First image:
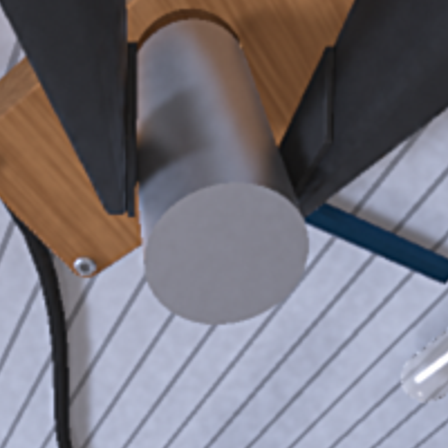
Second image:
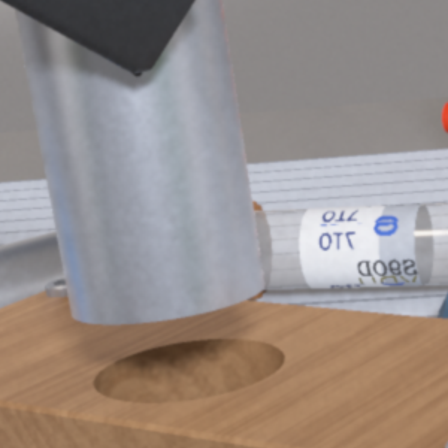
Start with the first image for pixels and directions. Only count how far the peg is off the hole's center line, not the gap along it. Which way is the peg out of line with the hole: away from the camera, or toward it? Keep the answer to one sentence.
It is out of line toward the camera.
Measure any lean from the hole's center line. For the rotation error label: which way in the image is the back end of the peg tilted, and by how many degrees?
Right, 3.5°
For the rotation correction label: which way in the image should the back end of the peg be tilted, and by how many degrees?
Left, 3.5°
